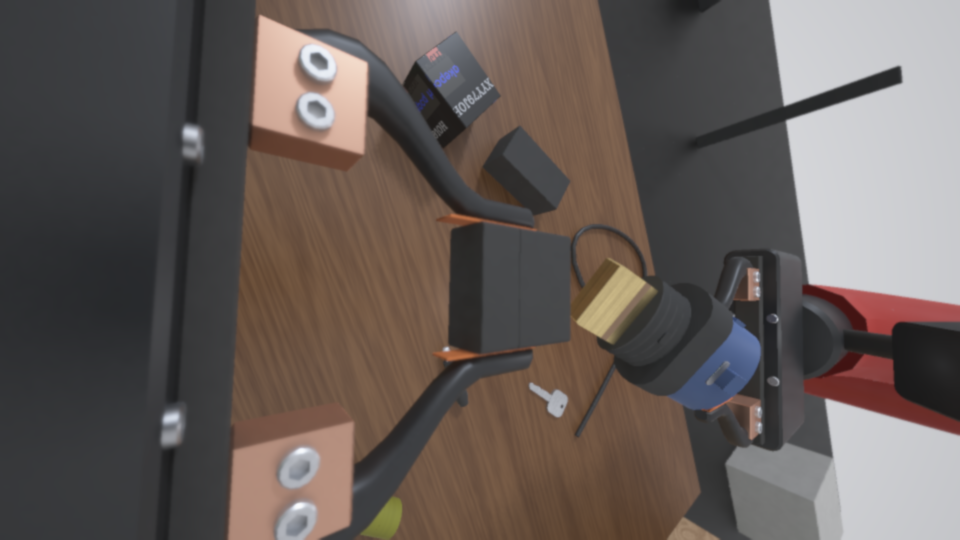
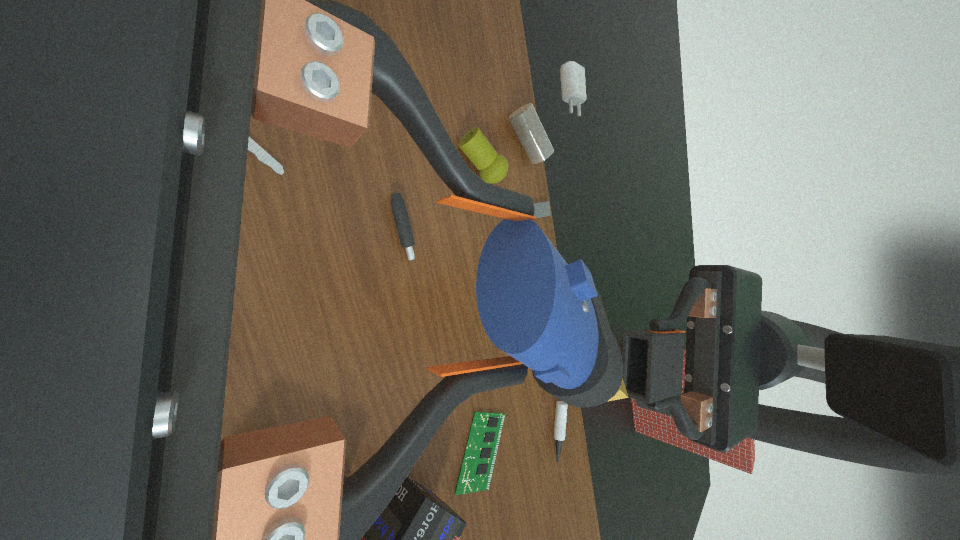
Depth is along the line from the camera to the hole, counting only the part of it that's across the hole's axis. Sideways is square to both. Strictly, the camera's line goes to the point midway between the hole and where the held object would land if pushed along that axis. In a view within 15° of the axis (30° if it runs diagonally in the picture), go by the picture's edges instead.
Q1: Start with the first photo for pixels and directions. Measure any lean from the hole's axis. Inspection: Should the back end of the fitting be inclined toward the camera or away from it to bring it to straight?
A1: The back end should be inclined 12° away from the camera.
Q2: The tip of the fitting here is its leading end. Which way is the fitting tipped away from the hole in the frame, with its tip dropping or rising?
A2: rising
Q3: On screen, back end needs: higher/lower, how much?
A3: Higher, 25°
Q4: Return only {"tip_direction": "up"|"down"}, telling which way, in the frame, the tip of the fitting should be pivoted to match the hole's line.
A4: {"tip_direction": "down"}
